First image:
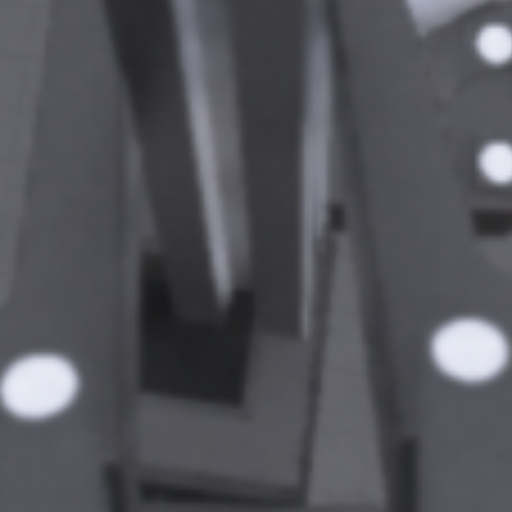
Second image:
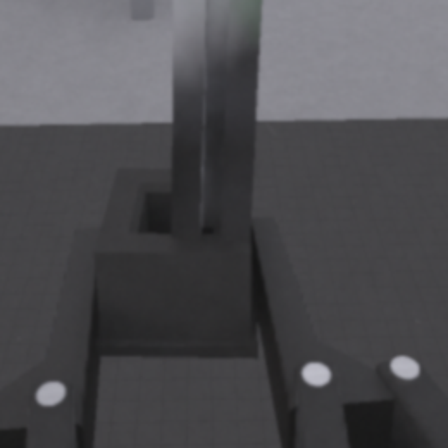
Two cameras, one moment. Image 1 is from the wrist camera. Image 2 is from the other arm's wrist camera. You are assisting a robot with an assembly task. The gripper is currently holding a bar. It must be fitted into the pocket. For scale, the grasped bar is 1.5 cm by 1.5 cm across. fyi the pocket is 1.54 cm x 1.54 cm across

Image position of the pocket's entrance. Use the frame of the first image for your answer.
[186, 325]

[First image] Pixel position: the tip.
[251, 262]

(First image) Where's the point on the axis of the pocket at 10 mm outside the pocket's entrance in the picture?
[183, 309]

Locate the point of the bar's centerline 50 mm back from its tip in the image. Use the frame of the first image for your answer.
[240, 134]

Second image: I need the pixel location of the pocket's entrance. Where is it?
[177, 206]

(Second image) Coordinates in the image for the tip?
[213, 218]

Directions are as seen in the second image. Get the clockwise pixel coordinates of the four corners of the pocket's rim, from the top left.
[145, 186], [215, 186], [213, 229], [136, 229]

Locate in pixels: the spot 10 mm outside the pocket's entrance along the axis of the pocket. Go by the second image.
[176, 165]

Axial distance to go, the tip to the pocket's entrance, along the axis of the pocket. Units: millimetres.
2.0 mm

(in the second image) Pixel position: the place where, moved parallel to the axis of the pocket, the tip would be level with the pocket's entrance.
[213, 226]

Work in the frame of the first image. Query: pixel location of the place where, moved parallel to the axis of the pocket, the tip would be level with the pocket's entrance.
[251, 265]

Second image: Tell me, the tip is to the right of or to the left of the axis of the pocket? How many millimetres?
Right, 7.1 mm

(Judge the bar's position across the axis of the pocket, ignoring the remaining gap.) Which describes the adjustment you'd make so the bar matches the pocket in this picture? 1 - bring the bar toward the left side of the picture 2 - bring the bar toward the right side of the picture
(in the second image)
1

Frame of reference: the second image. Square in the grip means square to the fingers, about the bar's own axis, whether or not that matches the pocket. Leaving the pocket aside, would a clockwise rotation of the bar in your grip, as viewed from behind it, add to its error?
Yes

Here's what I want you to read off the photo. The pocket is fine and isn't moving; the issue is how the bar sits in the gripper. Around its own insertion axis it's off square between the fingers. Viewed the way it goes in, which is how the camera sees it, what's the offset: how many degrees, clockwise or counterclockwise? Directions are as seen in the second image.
14 degrees clockwise

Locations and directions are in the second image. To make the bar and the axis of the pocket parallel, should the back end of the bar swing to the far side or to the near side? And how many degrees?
Near side, 1°

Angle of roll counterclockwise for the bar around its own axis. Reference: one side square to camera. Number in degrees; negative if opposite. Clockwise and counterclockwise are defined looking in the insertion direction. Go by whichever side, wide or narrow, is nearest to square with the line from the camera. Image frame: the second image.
-3

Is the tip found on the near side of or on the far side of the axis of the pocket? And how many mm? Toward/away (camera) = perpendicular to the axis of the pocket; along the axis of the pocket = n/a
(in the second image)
Near side, 7.1 mm

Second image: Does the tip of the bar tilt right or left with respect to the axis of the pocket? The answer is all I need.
Left

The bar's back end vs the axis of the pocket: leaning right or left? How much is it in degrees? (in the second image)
Right, 2°

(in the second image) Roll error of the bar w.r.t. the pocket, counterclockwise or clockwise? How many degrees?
Clockwise, 2°

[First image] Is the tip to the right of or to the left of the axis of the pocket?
Right

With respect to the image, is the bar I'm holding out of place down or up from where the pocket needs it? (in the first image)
up

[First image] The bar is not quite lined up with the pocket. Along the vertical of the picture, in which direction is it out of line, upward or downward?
Upward
